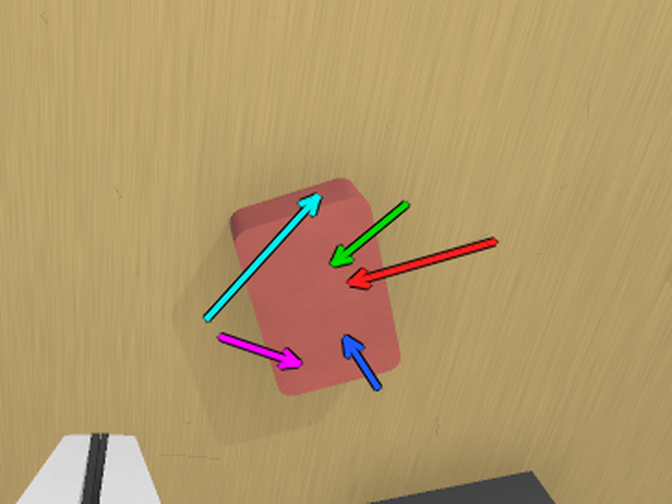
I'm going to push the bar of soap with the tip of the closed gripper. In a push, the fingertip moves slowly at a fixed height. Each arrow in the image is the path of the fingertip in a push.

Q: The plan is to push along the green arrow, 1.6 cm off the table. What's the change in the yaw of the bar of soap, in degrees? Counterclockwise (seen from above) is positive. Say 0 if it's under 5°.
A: 16
